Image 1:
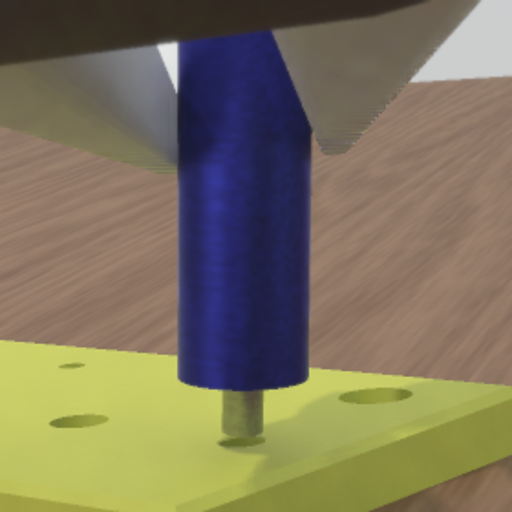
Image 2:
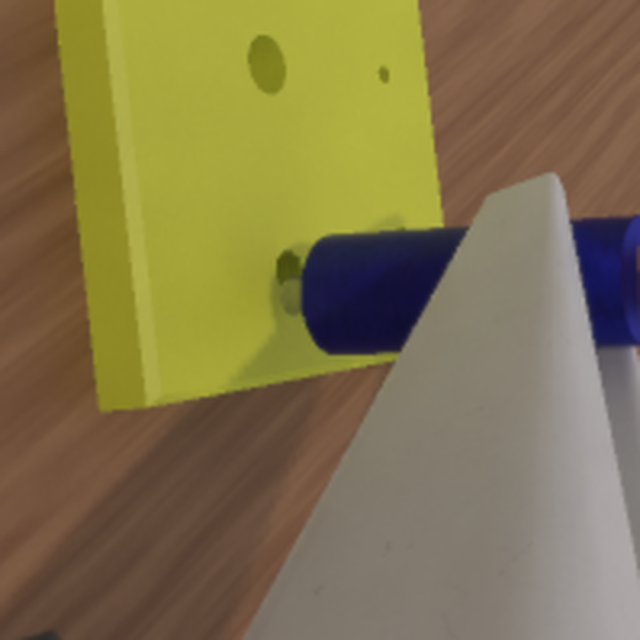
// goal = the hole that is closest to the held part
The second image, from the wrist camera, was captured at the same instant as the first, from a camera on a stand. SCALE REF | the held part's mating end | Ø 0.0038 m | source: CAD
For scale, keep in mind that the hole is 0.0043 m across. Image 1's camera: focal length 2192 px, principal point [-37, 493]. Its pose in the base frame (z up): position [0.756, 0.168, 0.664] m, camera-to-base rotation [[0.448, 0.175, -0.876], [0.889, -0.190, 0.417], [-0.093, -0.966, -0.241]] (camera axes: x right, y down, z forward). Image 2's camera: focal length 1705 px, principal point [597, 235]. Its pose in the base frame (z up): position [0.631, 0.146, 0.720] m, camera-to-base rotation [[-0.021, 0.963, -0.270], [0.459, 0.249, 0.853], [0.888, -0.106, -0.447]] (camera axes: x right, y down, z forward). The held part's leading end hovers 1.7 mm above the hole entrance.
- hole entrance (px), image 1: [241, 441]
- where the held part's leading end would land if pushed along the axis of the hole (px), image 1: [243, 450]
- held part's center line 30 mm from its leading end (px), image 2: [571, 284]
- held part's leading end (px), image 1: [242, 432]
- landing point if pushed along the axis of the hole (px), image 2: [276, 298]

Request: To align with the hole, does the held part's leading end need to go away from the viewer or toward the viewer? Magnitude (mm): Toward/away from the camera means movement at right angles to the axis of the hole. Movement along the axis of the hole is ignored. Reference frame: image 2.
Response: away, 2.7 mm

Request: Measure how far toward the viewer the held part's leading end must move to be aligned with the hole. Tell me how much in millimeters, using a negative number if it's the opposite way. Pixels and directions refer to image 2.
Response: -2.7
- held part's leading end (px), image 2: [290, 296]
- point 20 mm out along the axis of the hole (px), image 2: [463, 251]
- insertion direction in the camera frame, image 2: [-0.89, 0.11, 0.45]
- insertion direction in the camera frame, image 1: [0.09, 0.97, 0.24]

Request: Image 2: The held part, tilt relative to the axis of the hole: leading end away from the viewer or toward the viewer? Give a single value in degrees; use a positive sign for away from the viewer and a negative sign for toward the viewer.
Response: -2
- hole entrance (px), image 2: [290, 271]
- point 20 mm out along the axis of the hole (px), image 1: [227, 225]
